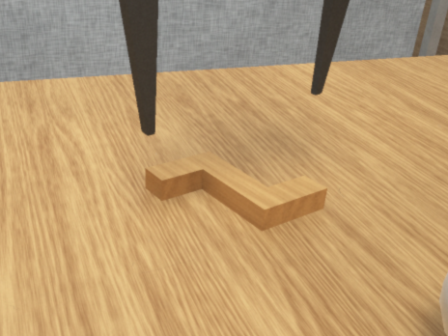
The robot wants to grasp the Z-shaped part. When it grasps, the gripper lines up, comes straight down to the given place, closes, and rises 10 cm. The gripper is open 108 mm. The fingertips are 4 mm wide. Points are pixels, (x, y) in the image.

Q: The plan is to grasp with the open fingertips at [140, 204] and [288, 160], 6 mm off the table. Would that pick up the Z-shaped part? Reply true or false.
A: true
